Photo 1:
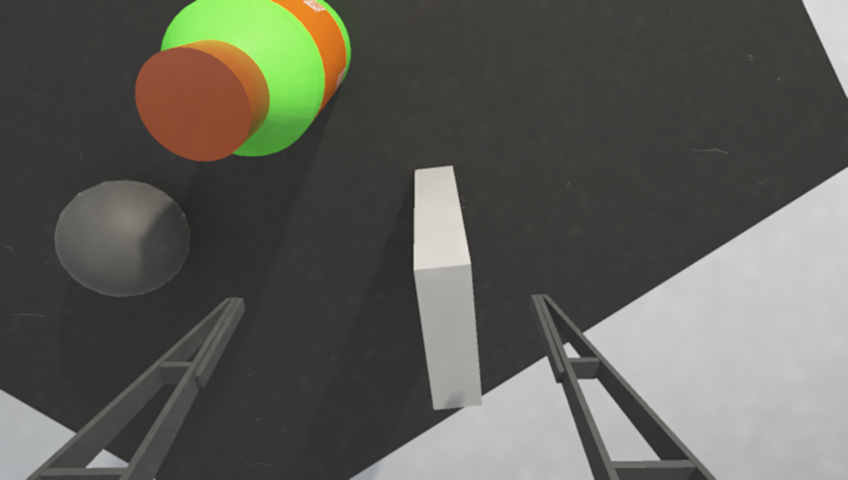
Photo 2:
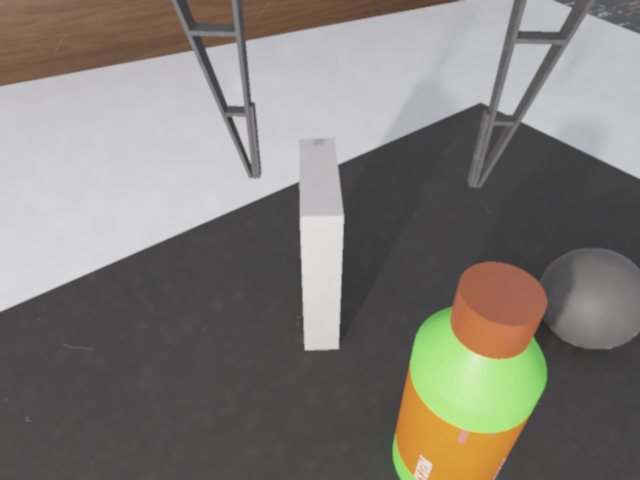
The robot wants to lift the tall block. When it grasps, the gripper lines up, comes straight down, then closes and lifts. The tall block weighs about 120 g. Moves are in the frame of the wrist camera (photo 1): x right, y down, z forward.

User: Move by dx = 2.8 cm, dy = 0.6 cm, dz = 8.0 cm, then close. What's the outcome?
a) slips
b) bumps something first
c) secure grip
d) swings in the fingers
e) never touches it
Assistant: c
